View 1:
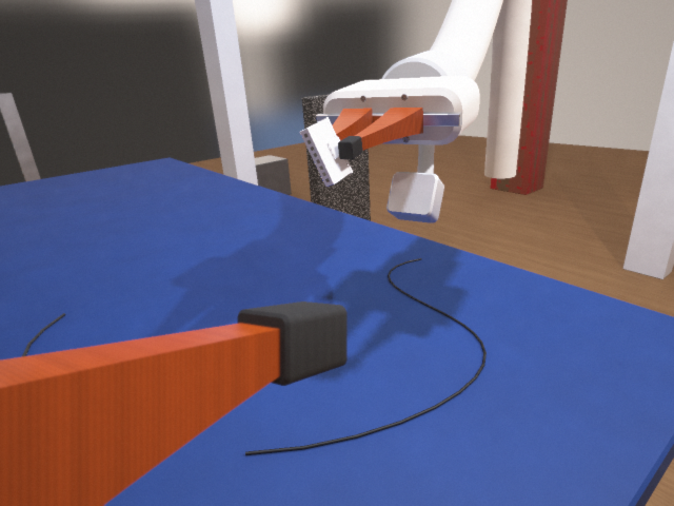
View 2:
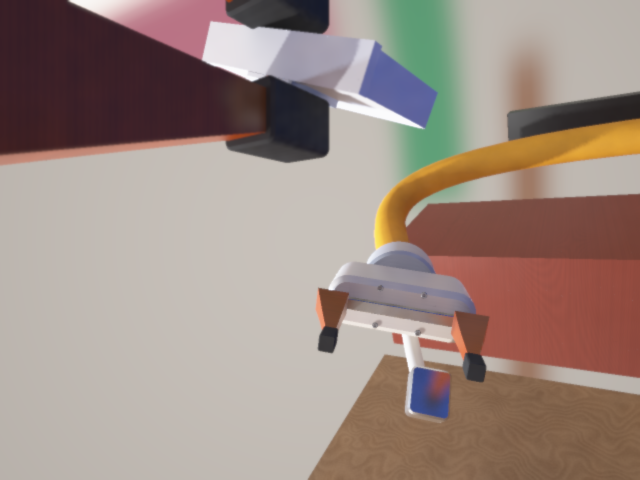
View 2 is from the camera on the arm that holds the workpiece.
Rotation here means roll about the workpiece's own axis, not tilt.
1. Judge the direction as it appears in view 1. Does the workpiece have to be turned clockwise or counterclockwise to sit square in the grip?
clockwise
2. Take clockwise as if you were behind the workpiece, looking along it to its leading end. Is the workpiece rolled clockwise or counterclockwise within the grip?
clockwise
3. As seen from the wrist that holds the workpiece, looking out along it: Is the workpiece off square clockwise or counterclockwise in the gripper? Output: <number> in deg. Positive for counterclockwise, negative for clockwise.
-22
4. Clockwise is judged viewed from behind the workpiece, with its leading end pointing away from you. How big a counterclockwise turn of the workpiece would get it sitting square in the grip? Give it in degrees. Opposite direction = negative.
22
